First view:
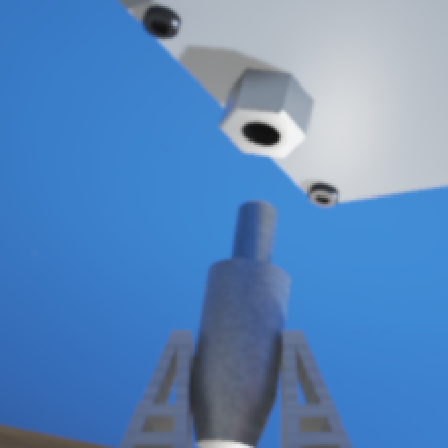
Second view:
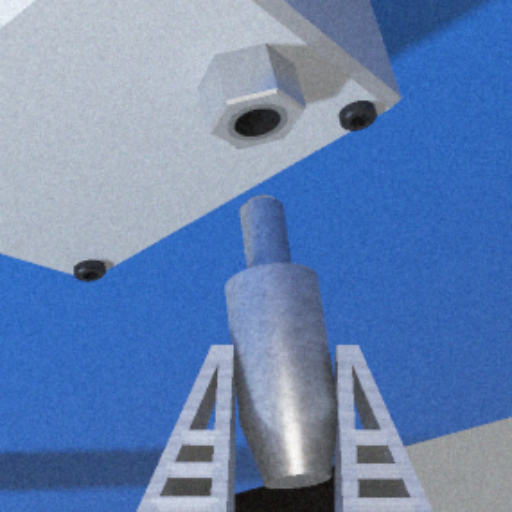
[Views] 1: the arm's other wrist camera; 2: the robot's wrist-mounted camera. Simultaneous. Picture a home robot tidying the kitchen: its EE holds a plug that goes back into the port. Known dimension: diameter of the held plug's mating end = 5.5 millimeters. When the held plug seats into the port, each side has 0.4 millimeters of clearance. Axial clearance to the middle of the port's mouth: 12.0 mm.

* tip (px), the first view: (258, 206)
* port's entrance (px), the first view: (261, 133)
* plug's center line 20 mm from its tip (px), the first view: (240, 338)
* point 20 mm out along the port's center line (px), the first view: (231, 251)
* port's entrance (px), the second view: (257, 122)
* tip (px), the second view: (260, 203)
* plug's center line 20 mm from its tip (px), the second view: (281, 354)
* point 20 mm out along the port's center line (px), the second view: (291, 258)
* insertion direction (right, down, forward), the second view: [-0.21, -0.90, 0.39]
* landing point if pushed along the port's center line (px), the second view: (241, 123)
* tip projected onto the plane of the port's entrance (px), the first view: (275, 138)
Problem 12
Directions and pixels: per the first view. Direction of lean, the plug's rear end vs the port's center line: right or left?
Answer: right
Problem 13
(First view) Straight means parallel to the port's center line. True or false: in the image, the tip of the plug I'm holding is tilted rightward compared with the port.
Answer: False
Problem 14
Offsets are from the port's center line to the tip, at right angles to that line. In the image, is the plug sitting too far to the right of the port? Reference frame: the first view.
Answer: Yes
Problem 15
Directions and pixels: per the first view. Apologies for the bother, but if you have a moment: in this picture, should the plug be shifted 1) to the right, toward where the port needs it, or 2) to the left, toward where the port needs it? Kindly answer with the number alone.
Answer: 2
